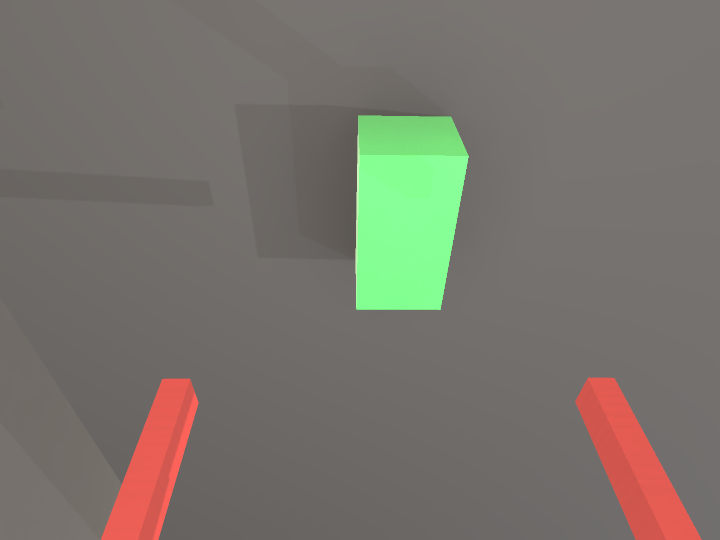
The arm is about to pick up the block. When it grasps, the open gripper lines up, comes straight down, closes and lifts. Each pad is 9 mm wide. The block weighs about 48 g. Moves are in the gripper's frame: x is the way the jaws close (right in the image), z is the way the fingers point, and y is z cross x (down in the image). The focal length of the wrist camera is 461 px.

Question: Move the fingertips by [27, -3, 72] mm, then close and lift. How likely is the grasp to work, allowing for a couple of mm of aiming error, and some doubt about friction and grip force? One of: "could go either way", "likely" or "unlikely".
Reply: likely
